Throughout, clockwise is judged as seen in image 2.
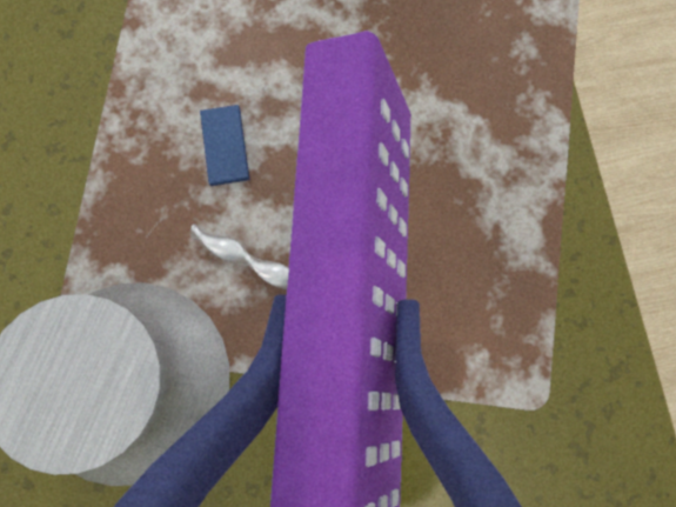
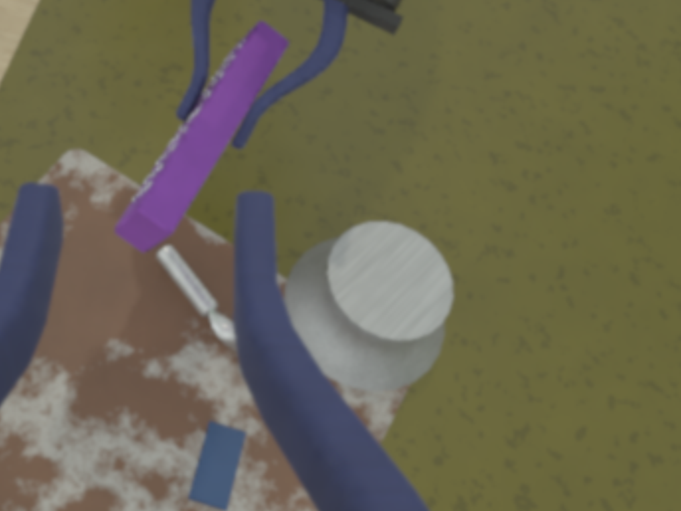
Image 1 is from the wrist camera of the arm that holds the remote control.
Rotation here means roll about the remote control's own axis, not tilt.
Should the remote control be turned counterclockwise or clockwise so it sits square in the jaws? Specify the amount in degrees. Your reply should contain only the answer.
18.1° counterclockwise
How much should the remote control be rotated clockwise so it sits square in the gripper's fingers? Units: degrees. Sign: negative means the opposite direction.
-18.1
